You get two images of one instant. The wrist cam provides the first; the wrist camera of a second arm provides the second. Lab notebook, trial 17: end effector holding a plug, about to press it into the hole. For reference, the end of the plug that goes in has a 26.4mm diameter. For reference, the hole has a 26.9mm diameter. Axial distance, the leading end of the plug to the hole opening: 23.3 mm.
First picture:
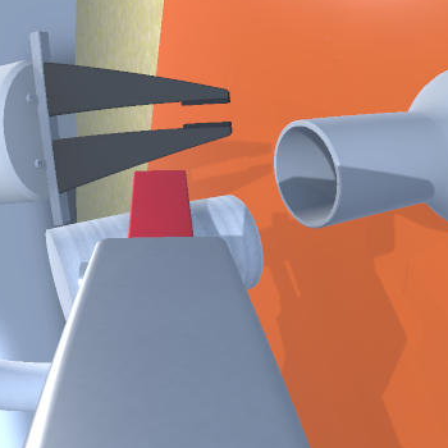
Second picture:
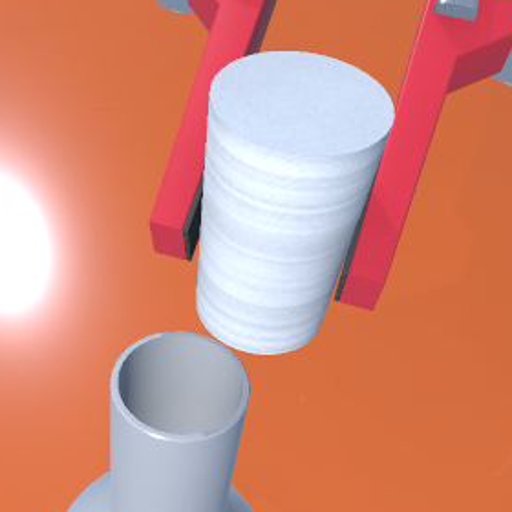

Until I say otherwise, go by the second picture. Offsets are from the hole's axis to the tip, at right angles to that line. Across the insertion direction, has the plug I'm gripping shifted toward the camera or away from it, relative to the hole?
It has shifted away from the camera.
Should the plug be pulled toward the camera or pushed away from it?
pulled
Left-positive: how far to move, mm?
13.3 mm
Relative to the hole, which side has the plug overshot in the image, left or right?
Right
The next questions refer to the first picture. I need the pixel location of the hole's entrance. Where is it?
(304, 174)
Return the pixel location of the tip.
(236, 242)
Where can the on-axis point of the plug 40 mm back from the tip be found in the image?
(84, 283)
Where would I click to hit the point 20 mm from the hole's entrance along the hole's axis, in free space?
(241, 186)
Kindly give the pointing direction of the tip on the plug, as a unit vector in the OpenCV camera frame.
[0.91, -0.27, 0.31]
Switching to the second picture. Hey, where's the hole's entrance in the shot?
(180, 382)
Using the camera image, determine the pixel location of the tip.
(259, 305)
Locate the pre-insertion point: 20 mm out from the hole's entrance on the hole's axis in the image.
(187, 319)
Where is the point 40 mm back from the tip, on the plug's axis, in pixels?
(295, 130)
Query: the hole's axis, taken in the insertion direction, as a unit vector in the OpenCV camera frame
[-0.05, 0.65, 0.76]
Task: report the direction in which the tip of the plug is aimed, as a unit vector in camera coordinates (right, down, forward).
[-0.05, 0.65, 0.76]
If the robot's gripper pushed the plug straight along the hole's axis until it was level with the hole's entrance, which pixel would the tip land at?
(244, 380)
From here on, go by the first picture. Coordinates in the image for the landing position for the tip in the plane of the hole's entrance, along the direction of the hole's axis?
(309, 224)
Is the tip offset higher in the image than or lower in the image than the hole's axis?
lower
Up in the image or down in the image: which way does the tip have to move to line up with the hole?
up
